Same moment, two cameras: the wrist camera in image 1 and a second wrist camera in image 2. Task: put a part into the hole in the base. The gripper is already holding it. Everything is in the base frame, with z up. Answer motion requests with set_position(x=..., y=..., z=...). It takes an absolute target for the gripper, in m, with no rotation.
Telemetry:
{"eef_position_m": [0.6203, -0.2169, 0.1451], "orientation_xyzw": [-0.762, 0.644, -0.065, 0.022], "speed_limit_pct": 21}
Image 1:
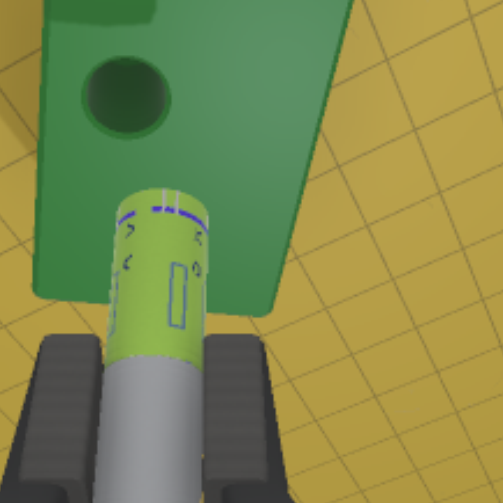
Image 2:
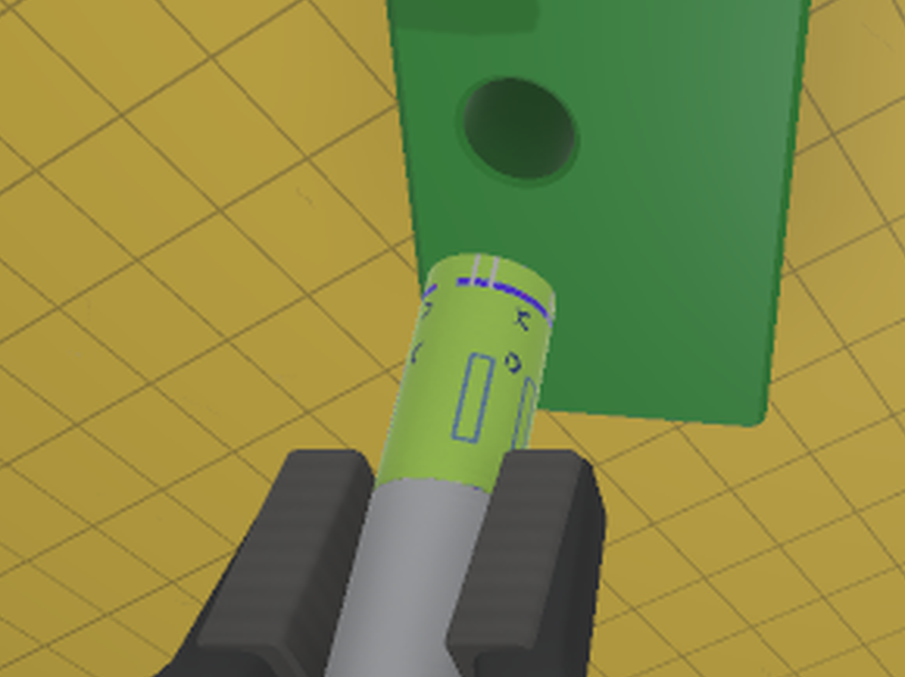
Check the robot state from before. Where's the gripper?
[0.6203, -0.2169, 0.1451]
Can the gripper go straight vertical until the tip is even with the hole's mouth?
set_position(x=0.6203, y=-0.2169, z=0.0985)
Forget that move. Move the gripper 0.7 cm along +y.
set_position(x=0.6203, y=-0.2099, z=0.1451)
